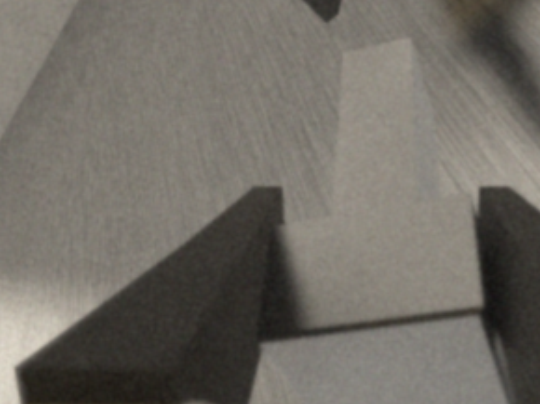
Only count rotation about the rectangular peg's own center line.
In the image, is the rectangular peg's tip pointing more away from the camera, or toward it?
away
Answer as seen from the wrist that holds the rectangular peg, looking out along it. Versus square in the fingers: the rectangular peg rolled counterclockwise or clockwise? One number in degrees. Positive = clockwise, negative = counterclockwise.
-15
